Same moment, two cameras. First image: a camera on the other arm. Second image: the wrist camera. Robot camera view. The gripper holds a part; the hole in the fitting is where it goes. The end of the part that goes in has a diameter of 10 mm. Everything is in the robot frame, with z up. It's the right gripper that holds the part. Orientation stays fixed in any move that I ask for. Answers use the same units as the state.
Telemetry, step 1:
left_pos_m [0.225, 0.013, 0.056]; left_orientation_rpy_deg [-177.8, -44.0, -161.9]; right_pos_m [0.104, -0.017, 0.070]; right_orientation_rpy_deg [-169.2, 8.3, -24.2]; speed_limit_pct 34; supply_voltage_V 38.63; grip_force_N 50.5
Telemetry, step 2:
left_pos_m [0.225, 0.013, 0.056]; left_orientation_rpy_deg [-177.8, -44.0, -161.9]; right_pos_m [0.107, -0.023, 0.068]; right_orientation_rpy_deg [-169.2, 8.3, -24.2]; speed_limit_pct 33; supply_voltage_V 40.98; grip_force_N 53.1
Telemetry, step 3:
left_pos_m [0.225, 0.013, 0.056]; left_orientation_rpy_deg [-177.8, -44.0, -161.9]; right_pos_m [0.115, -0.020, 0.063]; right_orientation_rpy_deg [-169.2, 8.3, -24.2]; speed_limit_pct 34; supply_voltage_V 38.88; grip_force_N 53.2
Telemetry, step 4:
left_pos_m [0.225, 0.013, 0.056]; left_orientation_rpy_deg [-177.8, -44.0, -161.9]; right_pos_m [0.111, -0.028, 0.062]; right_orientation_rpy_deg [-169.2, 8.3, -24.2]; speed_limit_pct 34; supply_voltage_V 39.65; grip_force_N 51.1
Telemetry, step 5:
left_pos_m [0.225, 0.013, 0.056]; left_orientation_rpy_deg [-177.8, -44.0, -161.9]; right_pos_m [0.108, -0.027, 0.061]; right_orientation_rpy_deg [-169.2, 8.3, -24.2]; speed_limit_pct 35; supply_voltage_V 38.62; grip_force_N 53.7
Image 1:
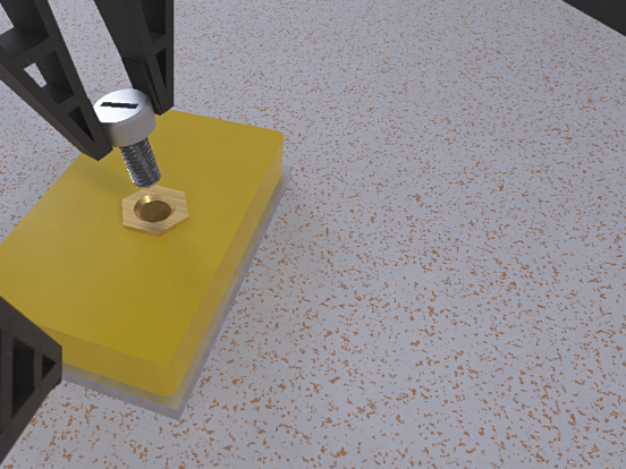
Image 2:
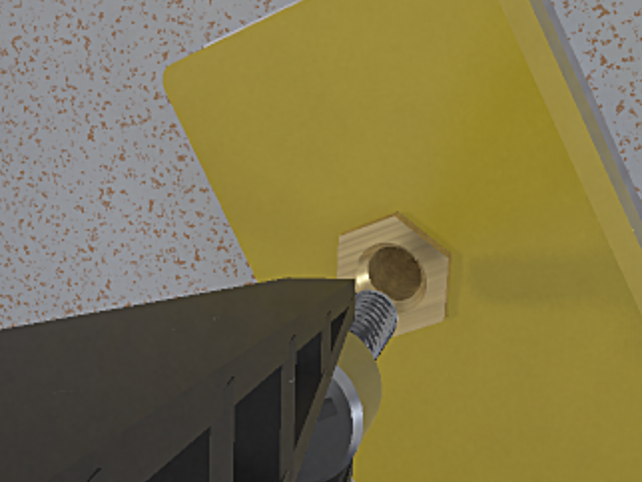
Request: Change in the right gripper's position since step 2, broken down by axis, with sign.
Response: [0.001, -0.004, -0.007]

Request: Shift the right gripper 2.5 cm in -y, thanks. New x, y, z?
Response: [0.108, -0.052, 0.061]
